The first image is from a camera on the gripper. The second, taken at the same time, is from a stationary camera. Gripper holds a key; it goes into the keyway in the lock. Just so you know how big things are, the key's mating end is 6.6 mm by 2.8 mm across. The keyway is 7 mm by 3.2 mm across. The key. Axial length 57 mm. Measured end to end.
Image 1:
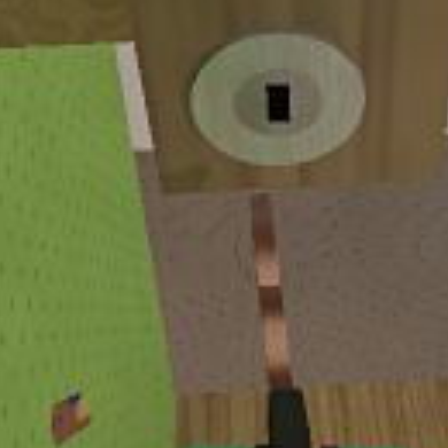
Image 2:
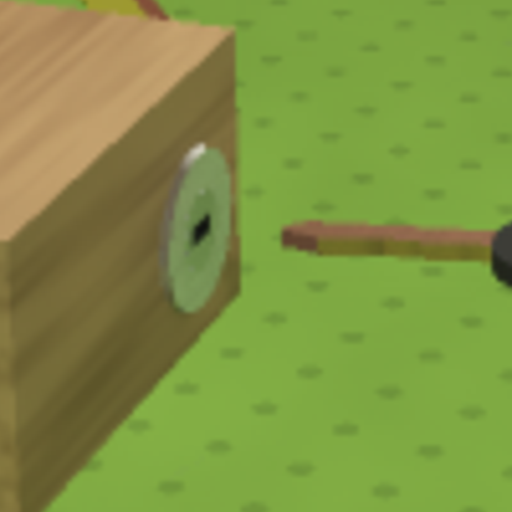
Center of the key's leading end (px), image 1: (258, 198)
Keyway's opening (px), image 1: (278, 103)
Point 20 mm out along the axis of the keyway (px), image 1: (284, 208)
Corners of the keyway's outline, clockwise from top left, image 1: (265, 85), (288, 83), (290, 121), (268, 122)
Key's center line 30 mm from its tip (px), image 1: (280, 388)
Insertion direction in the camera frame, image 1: [-0.07, -0.74, 0.67]
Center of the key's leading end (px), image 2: (283, 236)
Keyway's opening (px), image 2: (201, 230)
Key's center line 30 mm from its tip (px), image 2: (481, 247)
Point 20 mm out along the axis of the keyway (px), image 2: (329, 249)
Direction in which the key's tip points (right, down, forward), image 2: [-0.93, -0.03, 0.35]
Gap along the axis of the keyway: 9.4 mm
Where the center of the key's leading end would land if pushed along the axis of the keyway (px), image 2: (224, 227)
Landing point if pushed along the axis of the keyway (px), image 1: (257, 151)
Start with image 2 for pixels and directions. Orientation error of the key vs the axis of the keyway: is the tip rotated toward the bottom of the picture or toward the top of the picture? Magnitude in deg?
Down, 5 degrees
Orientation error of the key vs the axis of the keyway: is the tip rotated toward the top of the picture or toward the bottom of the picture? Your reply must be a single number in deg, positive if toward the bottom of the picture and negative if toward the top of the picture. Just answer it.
5
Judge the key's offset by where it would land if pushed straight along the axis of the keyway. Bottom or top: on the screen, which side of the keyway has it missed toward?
top
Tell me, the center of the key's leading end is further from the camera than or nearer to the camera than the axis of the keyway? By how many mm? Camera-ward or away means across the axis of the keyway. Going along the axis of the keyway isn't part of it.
Further, 9.7 mm
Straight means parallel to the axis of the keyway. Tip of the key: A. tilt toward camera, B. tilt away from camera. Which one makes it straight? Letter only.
B
